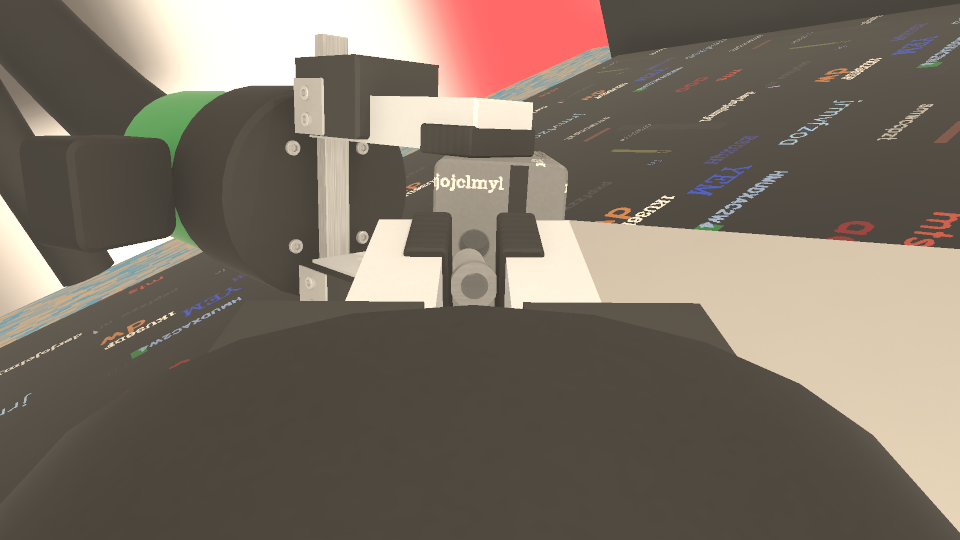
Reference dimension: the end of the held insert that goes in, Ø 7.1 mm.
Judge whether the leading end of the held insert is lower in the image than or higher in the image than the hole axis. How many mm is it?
1.7 mm lower
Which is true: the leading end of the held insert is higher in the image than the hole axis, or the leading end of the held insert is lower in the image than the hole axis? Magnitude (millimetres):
1.7 mm lower
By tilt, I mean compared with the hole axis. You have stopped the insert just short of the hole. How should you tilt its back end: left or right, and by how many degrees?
Left, 6°
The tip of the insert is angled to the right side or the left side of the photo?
It is angled to the left side.
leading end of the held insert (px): [468, 263]
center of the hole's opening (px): [474, 245]
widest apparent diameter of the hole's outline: 30 px
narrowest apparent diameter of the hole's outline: 29 px
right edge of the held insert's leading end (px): [484, 263]
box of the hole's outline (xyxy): [459, 230, 489, 259]
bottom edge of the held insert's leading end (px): [468, 278]
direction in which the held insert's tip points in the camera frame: [-0.09, -0.27, 0.96]
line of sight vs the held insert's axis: 16°
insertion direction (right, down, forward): [0.02, -0.25, 0.97]
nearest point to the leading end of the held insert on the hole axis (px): [472, 256]
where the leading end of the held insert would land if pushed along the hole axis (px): [470, 252]
